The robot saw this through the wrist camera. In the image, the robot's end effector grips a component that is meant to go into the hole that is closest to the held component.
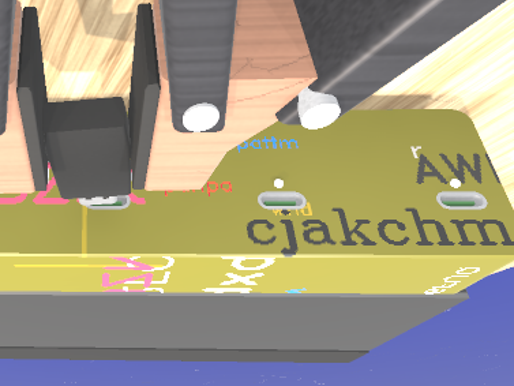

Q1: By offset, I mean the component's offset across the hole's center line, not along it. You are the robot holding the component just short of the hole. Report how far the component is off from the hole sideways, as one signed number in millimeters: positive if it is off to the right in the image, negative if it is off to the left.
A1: -2 mm
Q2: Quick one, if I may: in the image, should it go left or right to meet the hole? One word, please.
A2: right
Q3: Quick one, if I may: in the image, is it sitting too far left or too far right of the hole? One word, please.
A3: left
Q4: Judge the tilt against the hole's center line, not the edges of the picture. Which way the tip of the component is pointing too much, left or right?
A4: It points too much to the right.
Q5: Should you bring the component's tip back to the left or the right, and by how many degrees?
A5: The left, 4.5°
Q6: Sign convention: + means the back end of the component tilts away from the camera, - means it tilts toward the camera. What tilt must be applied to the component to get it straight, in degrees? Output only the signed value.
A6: +8.5
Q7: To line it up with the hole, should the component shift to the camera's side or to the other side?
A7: the other side
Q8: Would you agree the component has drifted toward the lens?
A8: Yes
